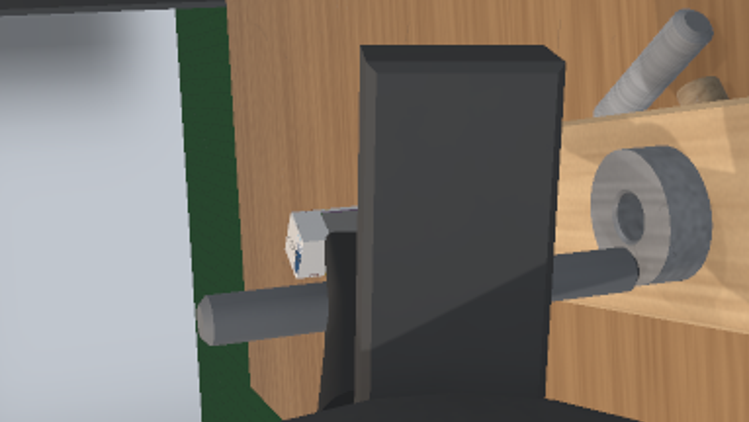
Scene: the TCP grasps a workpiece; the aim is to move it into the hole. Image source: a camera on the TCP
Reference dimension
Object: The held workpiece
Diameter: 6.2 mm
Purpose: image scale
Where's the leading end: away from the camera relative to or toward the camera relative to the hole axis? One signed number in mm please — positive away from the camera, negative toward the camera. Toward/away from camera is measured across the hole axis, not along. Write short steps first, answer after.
Leading end at (630, 268), hole at (627, 217)
Gap along the axis ≈ 1.8 mm
Pushed straight in, it lands at (641, 267)
Its miss has a component of 5.7 px toward the camera
Scale that way ≈ 4.09 px/mm
Offset = 5.7 / 4.09 = 1.4 mm
Answer: -1.4
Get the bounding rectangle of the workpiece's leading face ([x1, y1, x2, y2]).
[622, 253, 639, 283]
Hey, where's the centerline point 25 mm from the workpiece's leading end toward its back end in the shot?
(465, 288)
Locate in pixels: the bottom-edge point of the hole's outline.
(631, 241)
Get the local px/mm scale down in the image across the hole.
7.2
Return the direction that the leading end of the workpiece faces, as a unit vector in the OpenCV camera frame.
[0.96, -0.07, 0.28]
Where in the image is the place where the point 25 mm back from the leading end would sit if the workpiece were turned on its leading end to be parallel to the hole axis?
(465, 288)
